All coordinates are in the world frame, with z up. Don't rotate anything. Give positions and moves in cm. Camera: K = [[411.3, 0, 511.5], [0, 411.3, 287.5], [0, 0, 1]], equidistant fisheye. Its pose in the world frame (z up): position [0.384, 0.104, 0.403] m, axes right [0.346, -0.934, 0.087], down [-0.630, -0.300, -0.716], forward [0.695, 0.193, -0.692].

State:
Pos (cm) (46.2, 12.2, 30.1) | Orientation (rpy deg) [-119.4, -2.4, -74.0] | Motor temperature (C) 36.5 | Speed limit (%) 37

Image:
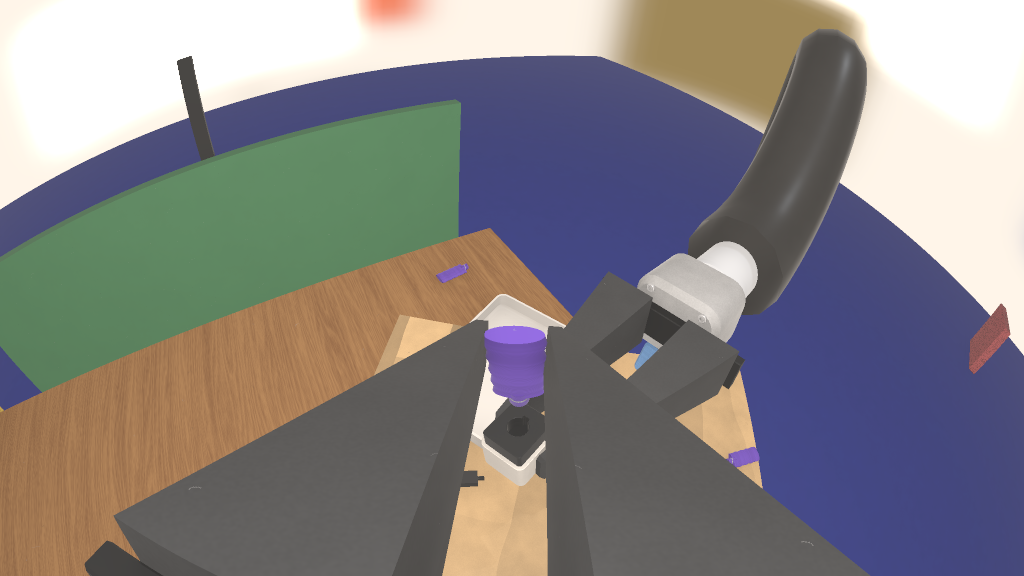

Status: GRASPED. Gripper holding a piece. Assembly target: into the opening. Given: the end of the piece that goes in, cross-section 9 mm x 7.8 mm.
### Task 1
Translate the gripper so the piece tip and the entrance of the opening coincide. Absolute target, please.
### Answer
(45.6, 11.9, 29.0)
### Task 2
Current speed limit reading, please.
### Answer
37%
